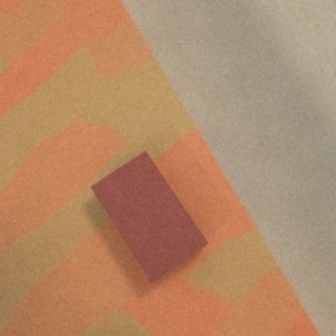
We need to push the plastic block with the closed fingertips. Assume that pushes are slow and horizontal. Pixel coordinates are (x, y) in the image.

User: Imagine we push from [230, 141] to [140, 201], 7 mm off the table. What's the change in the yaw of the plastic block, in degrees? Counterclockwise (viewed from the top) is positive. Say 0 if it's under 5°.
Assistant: 22
